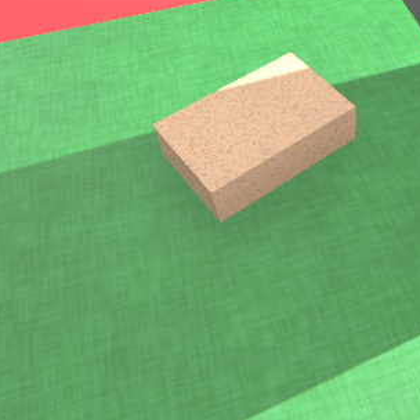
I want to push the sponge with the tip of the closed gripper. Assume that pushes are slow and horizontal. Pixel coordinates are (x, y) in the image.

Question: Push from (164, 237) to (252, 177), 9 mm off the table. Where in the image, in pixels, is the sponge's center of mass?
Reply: (257, 131)

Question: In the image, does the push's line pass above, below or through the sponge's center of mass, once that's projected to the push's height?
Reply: Below it

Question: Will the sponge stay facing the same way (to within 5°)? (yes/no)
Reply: no
